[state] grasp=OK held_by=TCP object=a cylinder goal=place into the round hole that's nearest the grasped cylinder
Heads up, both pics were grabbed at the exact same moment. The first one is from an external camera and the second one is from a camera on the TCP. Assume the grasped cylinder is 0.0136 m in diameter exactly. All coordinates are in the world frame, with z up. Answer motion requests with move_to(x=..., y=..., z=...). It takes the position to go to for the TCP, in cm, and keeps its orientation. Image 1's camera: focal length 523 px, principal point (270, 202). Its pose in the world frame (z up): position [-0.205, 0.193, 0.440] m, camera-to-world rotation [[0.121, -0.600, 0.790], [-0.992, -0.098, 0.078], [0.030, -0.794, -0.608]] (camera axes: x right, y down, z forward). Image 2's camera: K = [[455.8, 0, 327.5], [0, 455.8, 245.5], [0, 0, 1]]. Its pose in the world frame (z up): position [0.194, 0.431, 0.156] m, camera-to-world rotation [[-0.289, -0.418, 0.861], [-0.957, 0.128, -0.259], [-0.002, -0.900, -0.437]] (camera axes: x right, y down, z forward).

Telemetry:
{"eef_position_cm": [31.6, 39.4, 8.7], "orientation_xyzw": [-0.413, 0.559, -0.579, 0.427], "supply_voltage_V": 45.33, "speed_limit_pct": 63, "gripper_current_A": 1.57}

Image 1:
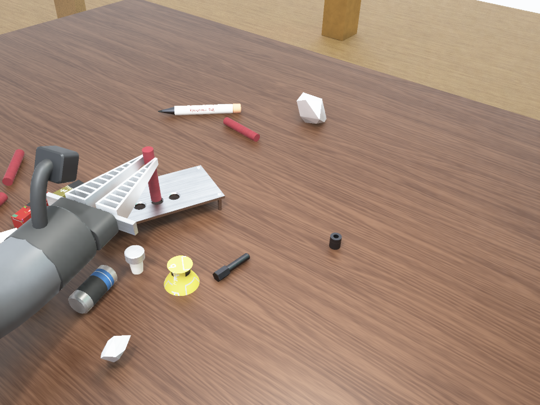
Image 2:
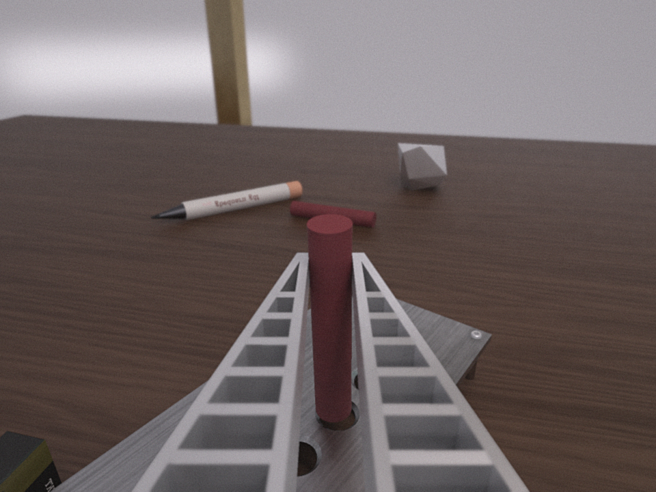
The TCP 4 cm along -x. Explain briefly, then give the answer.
Now at [31.6, 39.4, 8.7]
Move by [-4.0, 0.0, 0.0]
x: 31.6 - 4.0 = 27.6
y: 39.4 + 0.0 = 39.4
z: 8.7 + 0.0 = 8.7
Answer: move_to(x=27.6, y=39.4, z=8.7)
